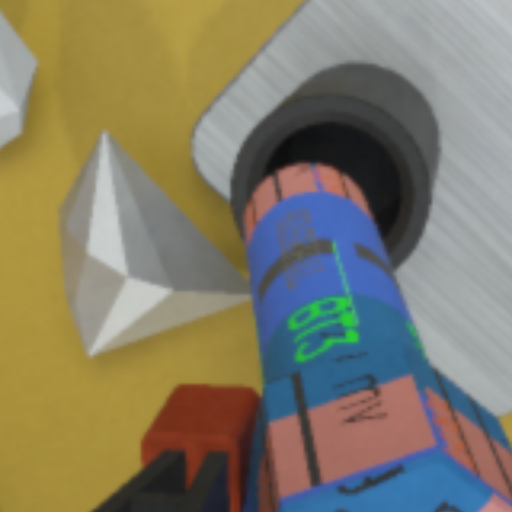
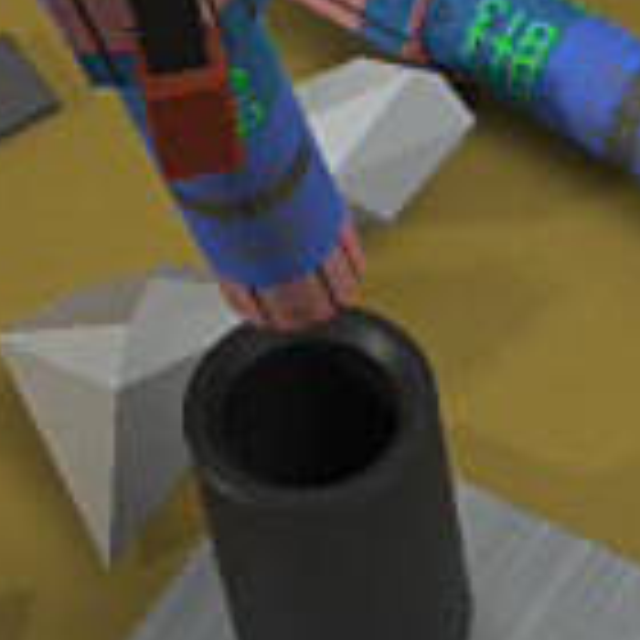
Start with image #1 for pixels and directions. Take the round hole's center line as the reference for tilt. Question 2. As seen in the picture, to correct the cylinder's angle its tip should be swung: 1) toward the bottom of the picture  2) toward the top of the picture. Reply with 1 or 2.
1

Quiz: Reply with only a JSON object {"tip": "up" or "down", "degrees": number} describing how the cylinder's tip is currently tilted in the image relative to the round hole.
{"tip": "up", "degrees": 7}

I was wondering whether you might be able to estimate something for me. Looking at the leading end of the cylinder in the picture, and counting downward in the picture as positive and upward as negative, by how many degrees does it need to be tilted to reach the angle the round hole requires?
+7°

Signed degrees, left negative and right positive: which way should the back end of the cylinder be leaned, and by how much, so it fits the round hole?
-11°

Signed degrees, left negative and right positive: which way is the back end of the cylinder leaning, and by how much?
+11°

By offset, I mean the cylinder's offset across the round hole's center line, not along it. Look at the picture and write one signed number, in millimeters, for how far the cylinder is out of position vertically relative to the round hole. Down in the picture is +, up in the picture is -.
-1.2 mm

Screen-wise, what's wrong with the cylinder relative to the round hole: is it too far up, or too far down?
It's too far up on the screen.

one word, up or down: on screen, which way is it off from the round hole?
up
